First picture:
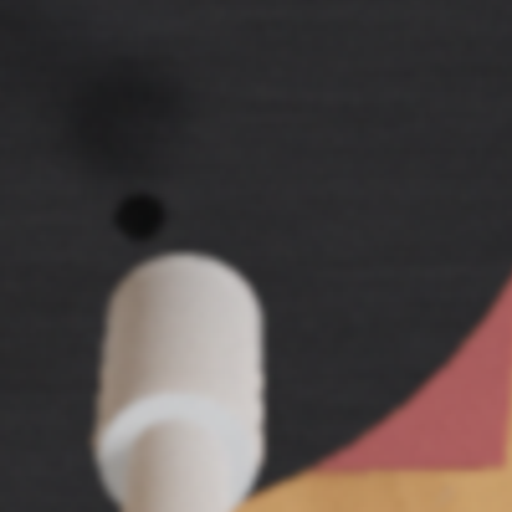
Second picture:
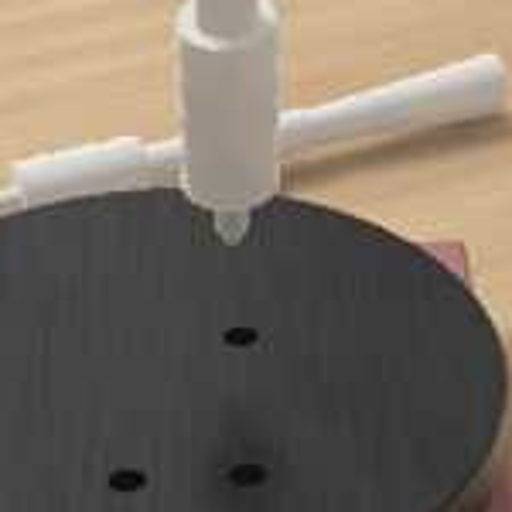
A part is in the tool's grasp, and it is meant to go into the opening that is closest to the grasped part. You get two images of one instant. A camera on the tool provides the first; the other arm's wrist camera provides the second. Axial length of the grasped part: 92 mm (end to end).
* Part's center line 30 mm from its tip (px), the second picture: x=226, y=16
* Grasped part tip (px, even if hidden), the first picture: x=186, y=272
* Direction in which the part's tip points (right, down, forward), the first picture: [0.09, -0.40, 0.91]
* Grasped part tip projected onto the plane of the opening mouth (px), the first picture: x=167, y=210
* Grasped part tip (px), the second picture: x=232, y=240
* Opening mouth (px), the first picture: x=140, y=218
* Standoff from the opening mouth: 12 mm
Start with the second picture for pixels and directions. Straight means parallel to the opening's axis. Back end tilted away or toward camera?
toward
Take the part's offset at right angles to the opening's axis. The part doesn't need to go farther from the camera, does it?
No, it doesn't.
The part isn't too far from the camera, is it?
Yes, it is.
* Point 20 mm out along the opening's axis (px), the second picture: x=236, y=190
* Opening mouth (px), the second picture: x=241, y=336
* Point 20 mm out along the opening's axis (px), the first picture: x=169, y=325
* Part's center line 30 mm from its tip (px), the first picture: x=177, y=464
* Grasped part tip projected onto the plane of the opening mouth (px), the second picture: x=235, y=325
